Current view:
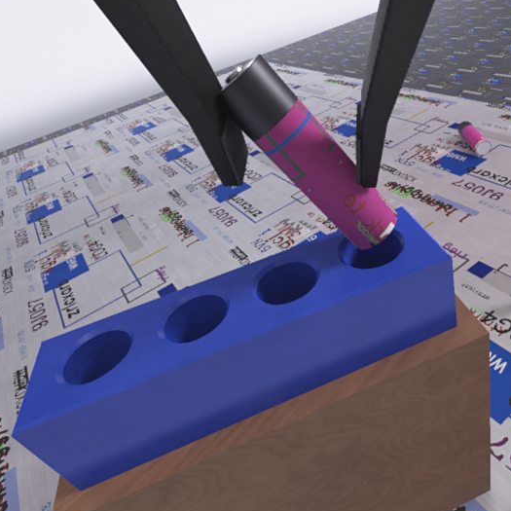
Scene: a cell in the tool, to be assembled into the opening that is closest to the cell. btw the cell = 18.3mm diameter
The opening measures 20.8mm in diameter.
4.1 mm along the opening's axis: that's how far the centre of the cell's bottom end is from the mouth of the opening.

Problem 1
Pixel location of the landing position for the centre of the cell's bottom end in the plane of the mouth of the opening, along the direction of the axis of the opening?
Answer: (378, 239)

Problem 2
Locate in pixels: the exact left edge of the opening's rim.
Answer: (341, 252)

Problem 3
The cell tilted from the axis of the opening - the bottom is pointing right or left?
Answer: Right

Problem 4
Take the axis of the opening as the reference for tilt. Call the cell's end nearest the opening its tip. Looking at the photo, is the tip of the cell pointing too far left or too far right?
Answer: It's pointing too far right.

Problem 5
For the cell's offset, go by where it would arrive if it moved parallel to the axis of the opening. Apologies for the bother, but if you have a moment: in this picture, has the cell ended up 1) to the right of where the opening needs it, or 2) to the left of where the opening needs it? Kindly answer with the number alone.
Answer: 1

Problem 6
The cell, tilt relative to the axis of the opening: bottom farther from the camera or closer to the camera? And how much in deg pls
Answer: Closer, 4°

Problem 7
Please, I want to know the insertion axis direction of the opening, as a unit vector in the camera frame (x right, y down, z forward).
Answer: [0.19, 0.78, 0.59]

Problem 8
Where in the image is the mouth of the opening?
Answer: (370, 246)

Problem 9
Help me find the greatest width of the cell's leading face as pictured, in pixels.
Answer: 53 px

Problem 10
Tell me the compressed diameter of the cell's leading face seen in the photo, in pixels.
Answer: 25 px

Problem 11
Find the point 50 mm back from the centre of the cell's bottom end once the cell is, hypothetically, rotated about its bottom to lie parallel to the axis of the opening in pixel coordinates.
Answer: (347, 84)

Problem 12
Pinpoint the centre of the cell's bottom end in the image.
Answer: (376, 229)
